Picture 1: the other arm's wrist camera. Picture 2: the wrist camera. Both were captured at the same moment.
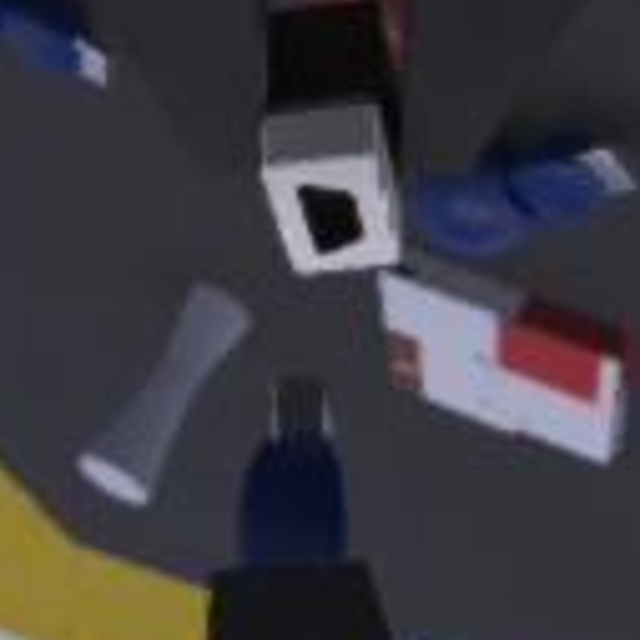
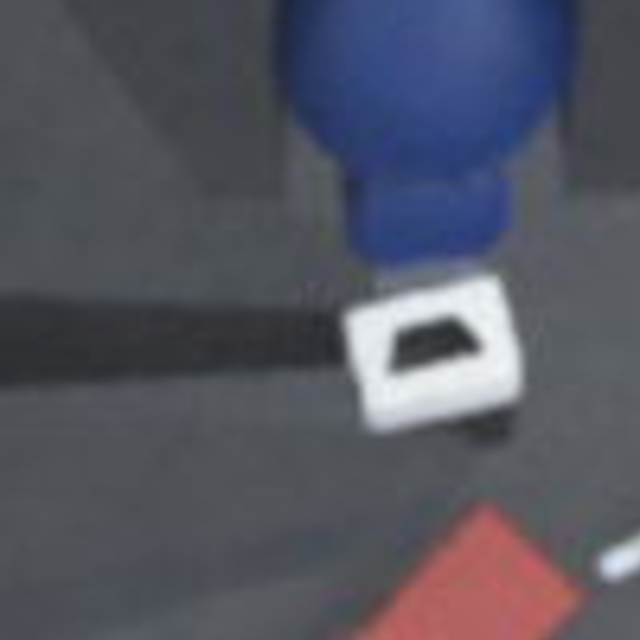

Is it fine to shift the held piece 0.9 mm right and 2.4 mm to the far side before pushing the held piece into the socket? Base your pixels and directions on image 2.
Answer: Not yet. Turn the held piece 6.7° counterclockwise, as seen from its tail end. Then make that move, and push it straight in.
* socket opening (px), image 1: [332, 218]
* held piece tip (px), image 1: [304, 398]
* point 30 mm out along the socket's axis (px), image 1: [324, 448]
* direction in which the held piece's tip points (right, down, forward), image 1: [0.04, -0.93, 0.35]
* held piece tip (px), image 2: [423, 269]
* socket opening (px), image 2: [432, 342]
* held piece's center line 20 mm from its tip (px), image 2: [423, 177]
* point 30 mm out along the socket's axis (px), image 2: [430, 223]
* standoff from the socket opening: 24.5 mm
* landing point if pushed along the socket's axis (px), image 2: [425, 361]
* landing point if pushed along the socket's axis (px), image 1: [312, 213]
